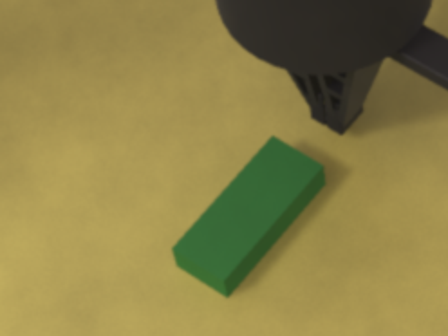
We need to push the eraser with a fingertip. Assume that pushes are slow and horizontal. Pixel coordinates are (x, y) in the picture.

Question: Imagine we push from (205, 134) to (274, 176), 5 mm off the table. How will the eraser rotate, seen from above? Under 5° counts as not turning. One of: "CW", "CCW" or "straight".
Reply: CW
